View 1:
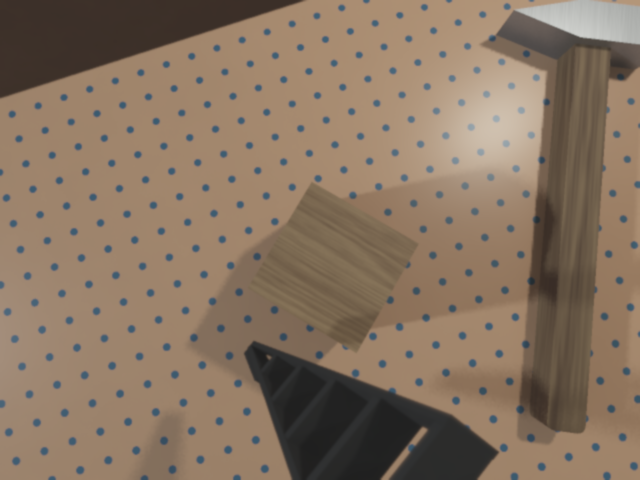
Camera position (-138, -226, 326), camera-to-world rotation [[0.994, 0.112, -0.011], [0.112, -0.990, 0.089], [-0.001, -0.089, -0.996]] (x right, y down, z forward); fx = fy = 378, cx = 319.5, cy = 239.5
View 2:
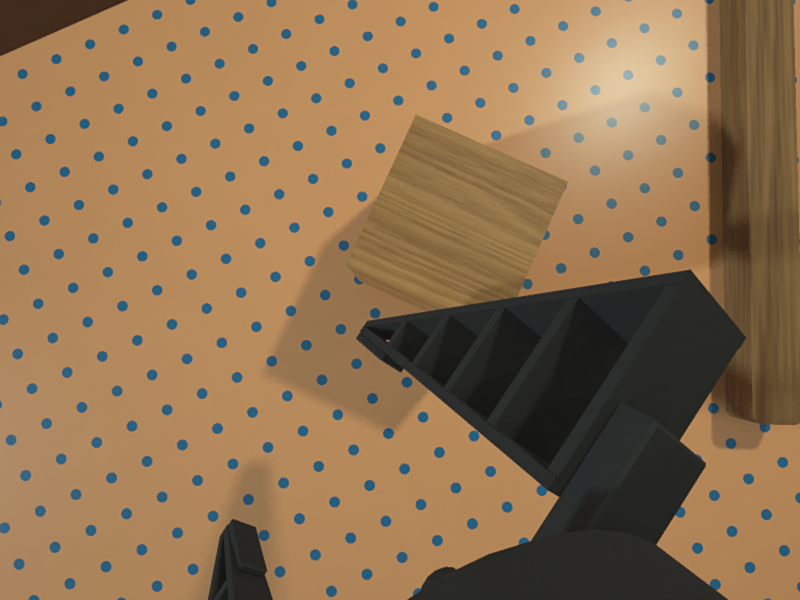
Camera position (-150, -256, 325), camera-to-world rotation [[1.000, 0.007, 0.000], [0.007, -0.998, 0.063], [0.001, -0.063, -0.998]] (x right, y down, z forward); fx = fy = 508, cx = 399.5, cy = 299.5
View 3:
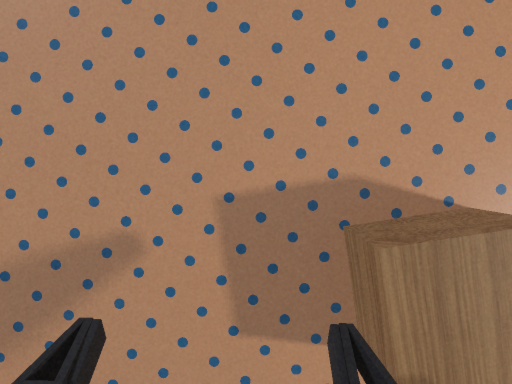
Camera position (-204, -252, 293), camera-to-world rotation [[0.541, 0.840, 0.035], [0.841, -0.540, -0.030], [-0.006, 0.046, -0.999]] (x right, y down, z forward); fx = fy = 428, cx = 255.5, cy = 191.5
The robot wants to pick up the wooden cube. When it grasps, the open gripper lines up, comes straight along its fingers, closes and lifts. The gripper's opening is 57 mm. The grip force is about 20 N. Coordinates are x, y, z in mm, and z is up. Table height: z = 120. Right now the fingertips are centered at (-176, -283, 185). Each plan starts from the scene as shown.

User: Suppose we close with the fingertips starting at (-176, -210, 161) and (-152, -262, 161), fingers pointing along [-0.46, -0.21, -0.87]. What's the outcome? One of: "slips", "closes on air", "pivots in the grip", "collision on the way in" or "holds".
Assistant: slips

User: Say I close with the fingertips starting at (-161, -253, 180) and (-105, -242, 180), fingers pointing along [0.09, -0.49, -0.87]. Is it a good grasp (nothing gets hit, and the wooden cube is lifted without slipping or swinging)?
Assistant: No

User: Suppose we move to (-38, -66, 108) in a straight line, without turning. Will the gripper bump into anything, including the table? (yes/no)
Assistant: yes

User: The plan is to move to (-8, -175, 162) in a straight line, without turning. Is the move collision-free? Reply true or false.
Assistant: true

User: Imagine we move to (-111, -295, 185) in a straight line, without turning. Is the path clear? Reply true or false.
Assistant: true
